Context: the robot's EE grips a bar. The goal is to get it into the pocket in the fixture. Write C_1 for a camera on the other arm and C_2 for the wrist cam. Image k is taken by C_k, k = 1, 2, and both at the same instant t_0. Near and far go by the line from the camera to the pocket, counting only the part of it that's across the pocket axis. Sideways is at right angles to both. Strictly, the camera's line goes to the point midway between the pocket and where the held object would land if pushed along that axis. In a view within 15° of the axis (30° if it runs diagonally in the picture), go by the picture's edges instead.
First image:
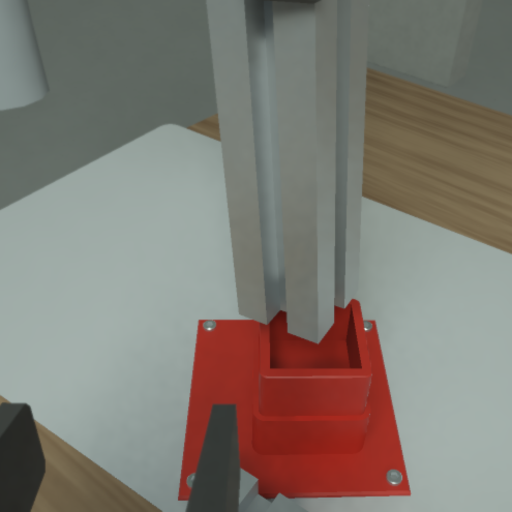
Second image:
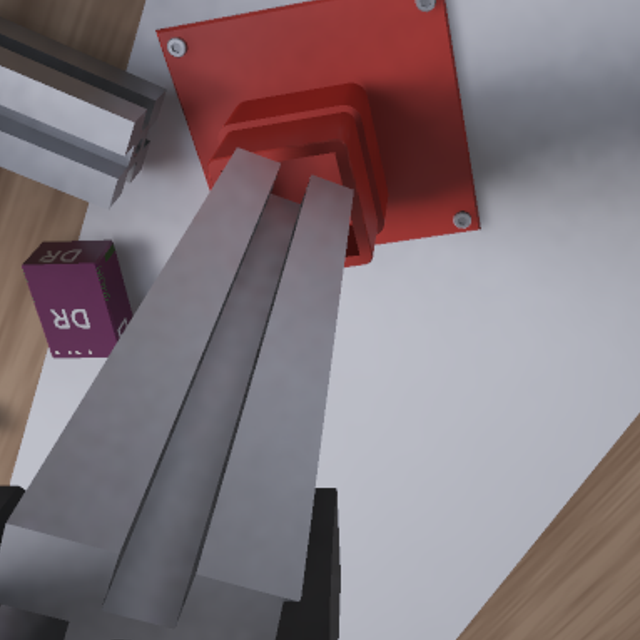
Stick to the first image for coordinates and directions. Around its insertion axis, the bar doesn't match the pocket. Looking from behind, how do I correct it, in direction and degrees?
Counter-clockwise by 32.2°

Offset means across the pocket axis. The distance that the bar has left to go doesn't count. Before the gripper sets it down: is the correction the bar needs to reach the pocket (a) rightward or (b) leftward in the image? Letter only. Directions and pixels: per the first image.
a

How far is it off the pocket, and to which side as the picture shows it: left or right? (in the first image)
6 mm to the left

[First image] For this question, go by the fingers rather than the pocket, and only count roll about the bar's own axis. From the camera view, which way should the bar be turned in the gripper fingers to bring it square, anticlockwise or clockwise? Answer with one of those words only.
anticlockwise

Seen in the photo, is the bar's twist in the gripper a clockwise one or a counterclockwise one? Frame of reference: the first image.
It's a clockwise twist.

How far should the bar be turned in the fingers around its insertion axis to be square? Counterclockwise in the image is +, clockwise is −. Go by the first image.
21.2°

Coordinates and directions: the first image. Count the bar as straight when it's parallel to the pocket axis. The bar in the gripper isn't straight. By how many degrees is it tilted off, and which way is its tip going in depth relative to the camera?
3.3°, tip toward the camera

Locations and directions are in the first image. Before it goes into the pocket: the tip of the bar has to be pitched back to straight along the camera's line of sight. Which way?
Away from the lens

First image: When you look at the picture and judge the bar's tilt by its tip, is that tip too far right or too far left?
The tip is too far right.

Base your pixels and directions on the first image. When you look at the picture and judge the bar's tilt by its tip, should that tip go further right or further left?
The tip should go further left.

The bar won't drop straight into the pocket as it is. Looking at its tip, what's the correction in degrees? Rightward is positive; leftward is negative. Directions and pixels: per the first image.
-4.9°
